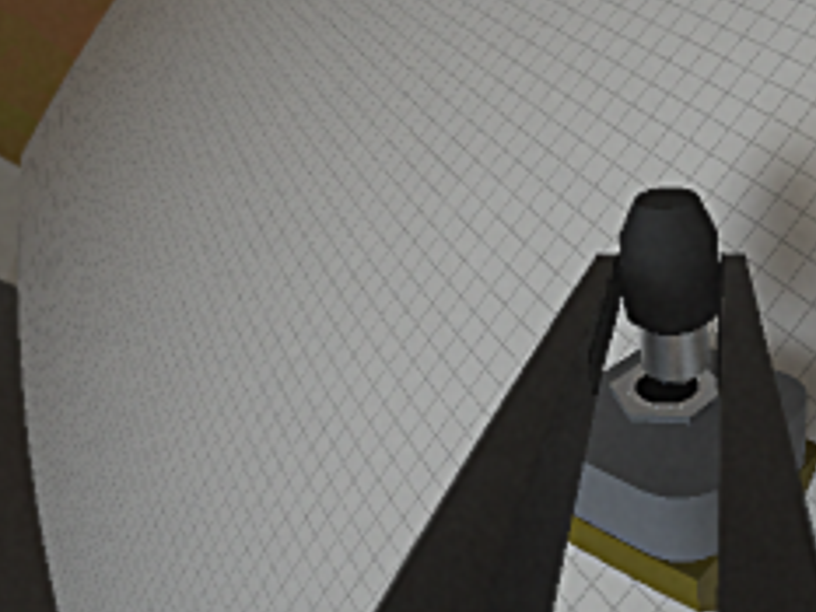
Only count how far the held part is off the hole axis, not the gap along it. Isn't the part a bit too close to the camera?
Yes

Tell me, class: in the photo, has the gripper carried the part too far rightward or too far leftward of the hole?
It has carried it too far rightward.

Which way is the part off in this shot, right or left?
It's off to the right.

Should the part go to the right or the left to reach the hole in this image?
The left
